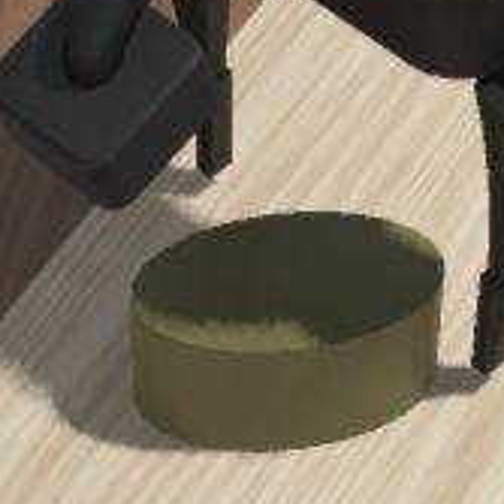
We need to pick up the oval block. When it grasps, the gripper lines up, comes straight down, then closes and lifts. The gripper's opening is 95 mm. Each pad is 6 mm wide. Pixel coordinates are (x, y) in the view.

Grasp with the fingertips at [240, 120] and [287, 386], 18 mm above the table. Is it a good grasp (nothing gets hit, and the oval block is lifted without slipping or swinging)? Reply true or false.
false
